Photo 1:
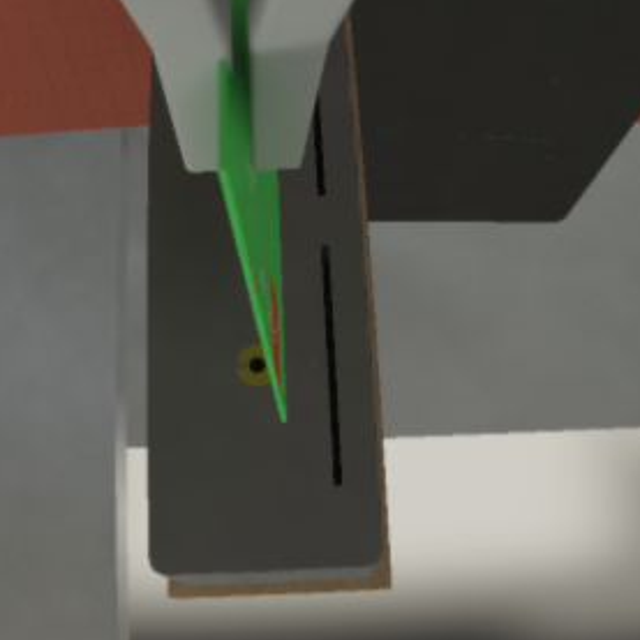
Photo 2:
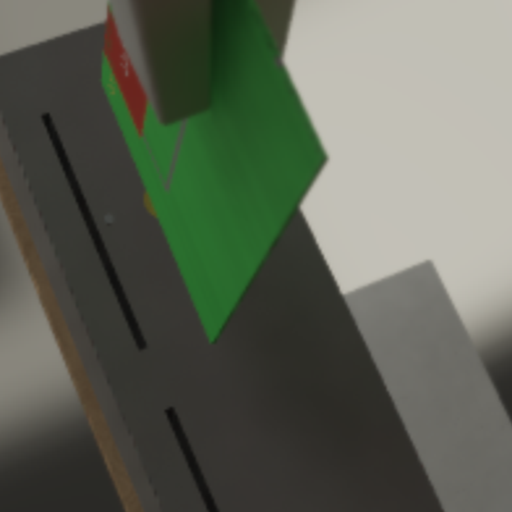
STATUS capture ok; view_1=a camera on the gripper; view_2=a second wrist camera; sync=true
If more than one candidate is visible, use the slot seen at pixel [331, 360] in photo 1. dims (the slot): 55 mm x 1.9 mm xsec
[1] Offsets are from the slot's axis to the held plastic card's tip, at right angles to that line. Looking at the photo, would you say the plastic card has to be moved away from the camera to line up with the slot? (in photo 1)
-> No

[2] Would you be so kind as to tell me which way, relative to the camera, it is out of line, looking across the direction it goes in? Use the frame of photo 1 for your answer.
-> Away from the camera

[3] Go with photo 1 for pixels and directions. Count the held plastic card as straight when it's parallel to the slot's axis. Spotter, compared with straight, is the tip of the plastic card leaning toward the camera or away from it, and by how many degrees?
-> Toward the camera, 6°

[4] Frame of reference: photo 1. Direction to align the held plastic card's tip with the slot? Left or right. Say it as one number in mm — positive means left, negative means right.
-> -8.4

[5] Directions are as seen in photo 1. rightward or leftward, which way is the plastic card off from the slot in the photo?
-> leftward

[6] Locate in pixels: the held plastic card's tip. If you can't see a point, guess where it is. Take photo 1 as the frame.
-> (279, 294)

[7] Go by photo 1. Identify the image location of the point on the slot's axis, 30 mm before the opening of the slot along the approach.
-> (327, 315)

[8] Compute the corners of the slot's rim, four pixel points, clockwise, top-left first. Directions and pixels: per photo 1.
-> (320, 247), (328, 246), (342, 483), (333, 483)

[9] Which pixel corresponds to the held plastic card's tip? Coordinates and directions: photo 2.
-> (156, 207)

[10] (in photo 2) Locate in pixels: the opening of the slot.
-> (91, 225)

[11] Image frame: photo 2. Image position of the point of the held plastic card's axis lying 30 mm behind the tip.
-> (171, 142)

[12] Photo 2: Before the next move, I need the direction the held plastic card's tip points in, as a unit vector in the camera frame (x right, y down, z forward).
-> [-0.16, 0.18, 0.97]

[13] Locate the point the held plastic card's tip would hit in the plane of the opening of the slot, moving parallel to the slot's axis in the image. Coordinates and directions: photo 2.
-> (151, 248)

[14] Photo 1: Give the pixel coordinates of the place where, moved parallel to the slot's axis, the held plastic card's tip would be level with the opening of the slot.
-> (286, 324)
